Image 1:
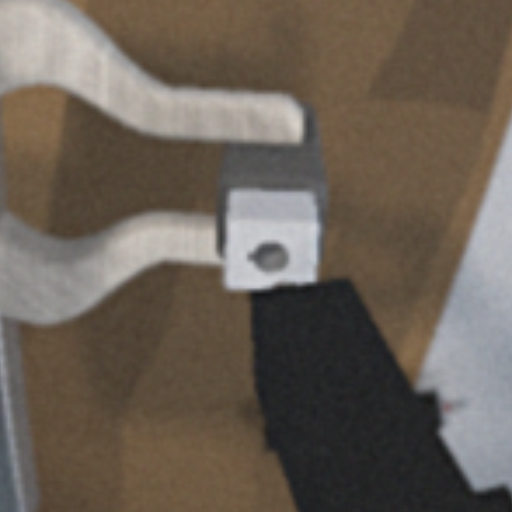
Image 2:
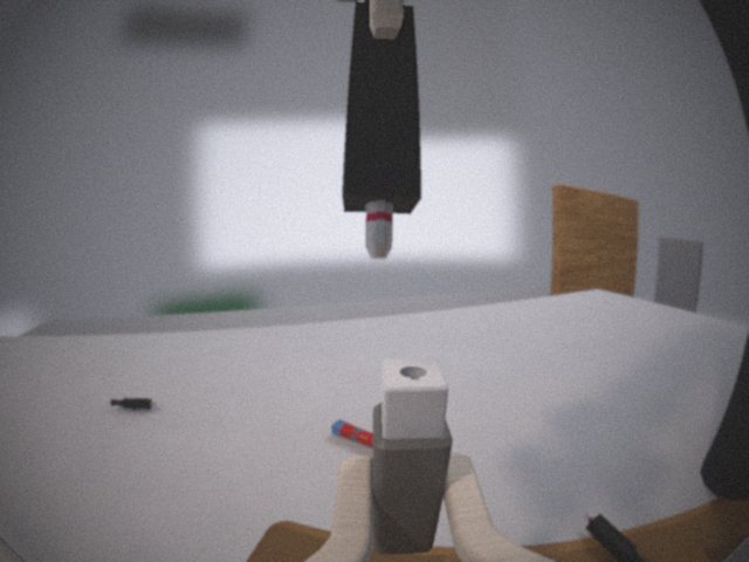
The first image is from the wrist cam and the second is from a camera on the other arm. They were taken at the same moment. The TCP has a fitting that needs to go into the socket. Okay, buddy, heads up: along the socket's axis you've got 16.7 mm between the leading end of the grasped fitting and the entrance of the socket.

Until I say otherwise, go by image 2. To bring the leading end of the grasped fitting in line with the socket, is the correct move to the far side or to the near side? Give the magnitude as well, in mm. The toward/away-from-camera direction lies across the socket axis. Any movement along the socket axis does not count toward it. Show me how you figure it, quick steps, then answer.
Image 2: tip at (378, 258), socket at (413, 371)
Image 1: tip at (282, 290), socket at (270, 257)
Let g be the gap along the axis, d the offset away from image 2's camera, and s the offset to the right in image 2
s ≈ -5.2 mm
In image 2 it looks 15.2 mm out along the axis: 0.9 g + 0.43 d + 0.03 s = 15.2
In image 1 it looks 1.1 mm across the axis (right is positive): 1.0 d - 0.1 s = 1.1
Solving: g = 16.8 mm, d = 0.6 mm
Final answer: 0.6 mm to the near side
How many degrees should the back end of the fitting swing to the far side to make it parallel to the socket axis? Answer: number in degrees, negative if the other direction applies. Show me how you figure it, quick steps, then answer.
Tip at (378, 258)
30 mm back along its center line: (381, 79)
If it were straight, that would be at (378, 58)
The difference has a component of 17.8 px to the far side
At about 2.86 px/mm, that's 17.8 / 2.86 = 6.2 mm
Its back end leans asin(6.2 / 30) = 12° that way, so its tip points to the near side
Final answer: -12
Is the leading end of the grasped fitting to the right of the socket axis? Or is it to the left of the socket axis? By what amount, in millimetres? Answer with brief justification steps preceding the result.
Tip at (378, 258), socket at (413, 371)
Gap along the axis ≈ 16.7 mm
Pushed straight in, it lands at (378, 369)
Its miss has a component of 35.1 px left
Scale that way ≈ 6.68 px/mm
Offset = 35.1 / 6.68 = 5.3 mm
Final answer: 5.3 mm left
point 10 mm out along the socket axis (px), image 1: (270, 301)
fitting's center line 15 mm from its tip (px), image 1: (322, 382)
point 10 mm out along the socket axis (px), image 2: (415, 307)
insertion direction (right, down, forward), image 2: [0.00, 0.99, 0.16]
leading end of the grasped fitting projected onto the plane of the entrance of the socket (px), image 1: (280, 216)
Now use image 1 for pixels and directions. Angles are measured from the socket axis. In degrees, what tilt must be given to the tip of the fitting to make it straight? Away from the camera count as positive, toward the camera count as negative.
+2°
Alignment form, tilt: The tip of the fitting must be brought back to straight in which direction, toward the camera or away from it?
The tip must be brought back 2° away from the camera.
